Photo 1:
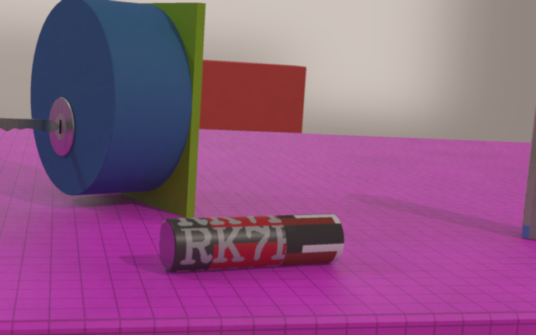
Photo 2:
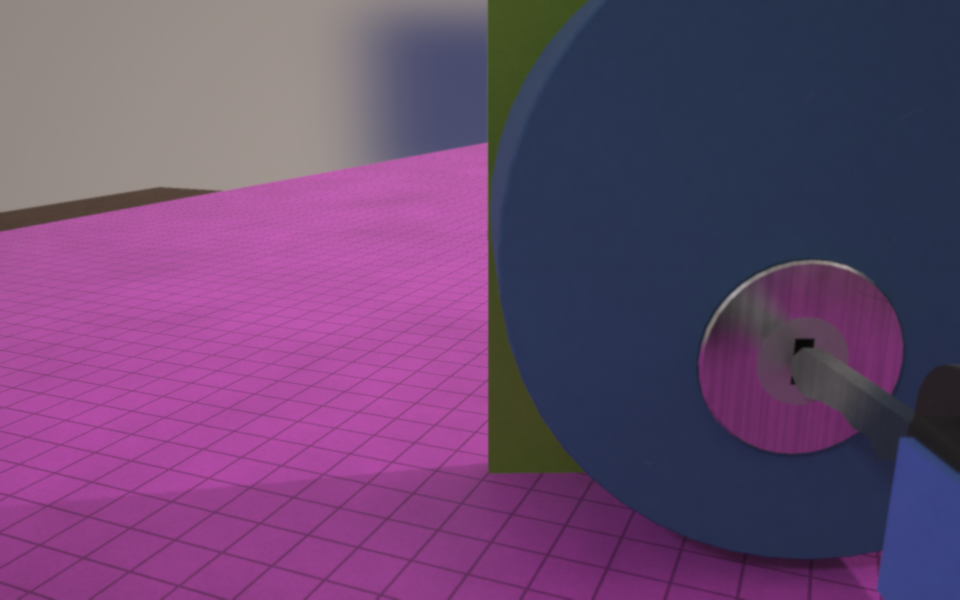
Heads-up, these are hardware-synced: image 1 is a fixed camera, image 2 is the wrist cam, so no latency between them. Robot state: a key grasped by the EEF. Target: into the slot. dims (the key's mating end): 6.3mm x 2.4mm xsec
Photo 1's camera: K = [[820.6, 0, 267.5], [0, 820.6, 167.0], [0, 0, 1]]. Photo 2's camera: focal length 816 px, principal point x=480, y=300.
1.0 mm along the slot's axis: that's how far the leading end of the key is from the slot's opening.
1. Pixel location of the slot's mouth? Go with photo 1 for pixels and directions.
x=60, y=126
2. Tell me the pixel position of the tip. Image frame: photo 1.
x=57, y=126
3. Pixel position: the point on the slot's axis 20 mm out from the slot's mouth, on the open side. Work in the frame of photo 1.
x=18, y=127
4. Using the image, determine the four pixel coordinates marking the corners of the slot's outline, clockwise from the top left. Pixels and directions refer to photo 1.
x=59, y=119, x=61, y=120, x=61, y=134, x=59, y=133
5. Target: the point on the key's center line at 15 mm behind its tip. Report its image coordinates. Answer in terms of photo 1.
x=26, y=125
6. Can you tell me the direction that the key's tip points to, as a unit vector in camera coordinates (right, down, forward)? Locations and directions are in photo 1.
[0.78, 0.00, 0.62]
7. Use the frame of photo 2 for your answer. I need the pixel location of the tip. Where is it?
x=800, y=364
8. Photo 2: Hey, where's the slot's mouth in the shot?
x=802, y=361
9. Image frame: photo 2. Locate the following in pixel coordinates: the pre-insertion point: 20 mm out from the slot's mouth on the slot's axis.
x=874, y=422
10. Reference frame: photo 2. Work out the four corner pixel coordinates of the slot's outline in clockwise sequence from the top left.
x=795, y=338, x=814, y=338, x=809, y=384, x=790, y=384
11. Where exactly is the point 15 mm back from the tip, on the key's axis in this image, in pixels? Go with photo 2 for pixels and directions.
x=852, y=404
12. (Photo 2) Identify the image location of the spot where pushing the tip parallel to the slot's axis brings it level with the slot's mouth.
x=797, y=362
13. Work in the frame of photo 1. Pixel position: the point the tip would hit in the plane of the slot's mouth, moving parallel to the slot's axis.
x=59, y=126
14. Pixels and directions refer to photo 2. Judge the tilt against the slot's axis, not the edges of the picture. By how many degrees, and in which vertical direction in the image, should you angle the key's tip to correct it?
2° up
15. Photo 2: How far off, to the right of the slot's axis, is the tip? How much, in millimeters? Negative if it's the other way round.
-1
